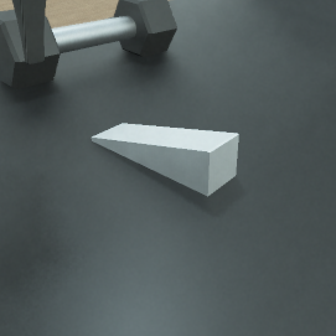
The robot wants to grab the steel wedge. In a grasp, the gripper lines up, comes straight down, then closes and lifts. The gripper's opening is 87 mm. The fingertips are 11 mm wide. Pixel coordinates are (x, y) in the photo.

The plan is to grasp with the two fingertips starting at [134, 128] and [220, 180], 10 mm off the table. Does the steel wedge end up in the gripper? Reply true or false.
false
